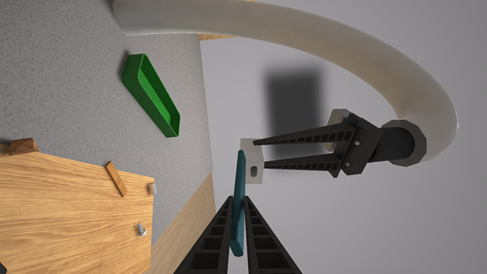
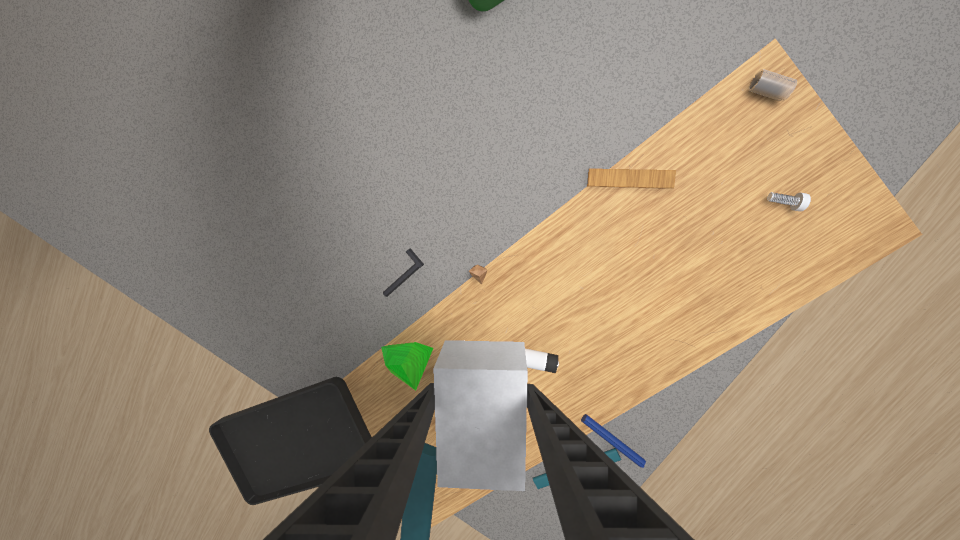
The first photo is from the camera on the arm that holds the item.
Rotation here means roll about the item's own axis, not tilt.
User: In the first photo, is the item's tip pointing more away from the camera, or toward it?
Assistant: Away

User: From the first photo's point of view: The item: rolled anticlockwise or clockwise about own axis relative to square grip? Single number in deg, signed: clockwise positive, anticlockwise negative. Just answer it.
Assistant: -17

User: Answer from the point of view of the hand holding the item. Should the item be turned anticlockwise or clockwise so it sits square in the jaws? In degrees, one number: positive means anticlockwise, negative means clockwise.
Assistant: -17

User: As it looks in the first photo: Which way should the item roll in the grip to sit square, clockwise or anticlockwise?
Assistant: Clockwise

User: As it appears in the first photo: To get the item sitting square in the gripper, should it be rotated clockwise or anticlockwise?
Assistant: Clockwise
